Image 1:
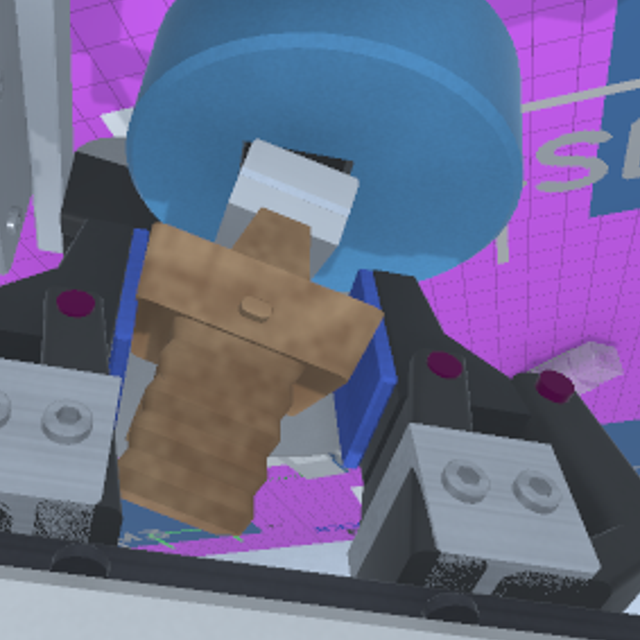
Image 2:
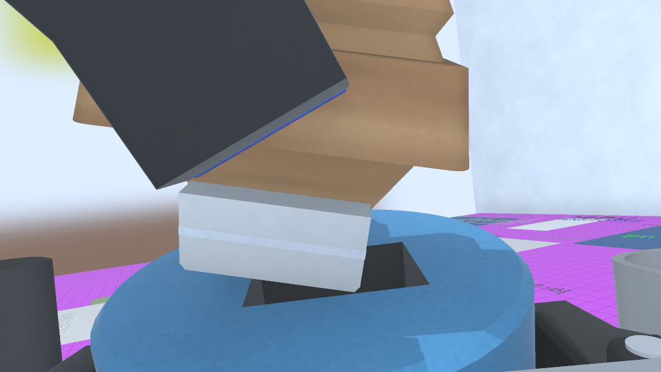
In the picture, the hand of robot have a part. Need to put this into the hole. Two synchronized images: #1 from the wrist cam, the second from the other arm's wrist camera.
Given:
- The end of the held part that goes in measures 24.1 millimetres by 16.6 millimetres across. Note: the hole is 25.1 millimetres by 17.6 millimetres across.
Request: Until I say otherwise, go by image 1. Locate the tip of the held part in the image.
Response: (291, 189)

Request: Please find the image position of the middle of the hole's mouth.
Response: (287, 198)

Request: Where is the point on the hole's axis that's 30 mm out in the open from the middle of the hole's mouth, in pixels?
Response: (261, 356)

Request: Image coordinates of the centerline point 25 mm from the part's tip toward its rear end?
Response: (237, 331)

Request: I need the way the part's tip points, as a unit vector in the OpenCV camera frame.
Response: [0.34, -0.88, 0.33]

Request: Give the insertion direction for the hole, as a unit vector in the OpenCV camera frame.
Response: [0.16, -0.84, 0.53]

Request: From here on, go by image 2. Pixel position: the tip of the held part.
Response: (279, 251)

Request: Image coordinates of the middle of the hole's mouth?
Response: (333, 270)

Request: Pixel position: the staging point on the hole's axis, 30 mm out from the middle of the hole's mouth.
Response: (310, 68)

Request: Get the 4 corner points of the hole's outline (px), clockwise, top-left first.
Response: (258, 259), (402, 241), (429, 284), (242, 307)

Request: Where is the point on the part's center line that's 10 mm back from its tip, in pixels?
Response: (284, 190)

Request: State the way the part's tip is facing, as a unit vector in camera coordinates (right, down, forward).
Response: [-0.11, 0.93, 0.35]

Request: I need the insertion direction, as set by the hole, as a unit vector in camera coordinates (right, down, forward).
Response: [0.11, 0.97, 0.20]

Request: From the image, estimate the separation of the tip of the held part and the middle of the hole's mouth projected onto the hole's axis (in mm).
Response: 4

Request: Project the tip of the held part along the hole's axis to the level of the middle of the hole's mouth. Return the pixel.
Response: (282, 276)

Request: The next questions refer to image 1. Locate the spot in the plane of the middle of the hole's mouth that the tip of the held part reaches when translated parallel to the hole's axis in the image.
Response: (294, 170)

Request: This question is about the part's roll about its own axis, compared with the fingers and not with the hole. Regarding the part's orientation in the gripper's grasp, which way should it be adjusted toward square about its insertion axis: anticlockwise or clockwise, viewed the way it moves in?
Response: Clockwise

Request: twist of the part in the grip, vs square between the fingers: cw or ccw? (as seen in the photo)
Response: ccw

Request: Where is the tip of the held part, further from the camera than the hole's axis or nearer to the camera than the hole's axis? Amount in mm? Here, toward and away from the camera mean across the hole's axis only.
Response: 8 mm nearer

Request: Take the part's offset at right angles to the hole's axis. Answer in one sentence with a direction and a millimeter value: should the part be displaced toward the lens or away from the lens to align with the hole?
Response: It should be displaced 8 mm away from the lens.

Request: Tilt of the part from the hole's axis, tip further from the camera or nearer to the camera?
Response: nearer

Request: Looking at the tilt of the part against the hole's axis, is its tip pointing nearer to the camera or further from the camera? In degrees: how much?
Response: 12 degrees nearer

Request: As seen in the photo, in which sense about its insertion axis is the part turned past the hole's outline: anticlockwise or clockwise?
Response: clockwise

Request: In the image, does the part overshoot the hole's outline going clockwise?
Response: Yes.

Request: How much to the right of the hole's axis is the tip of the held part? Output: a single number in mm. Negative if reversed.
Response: 0

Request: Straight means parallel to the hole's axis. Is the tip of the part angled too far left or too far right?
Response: Too far right

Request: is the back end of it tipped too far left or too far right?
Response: left
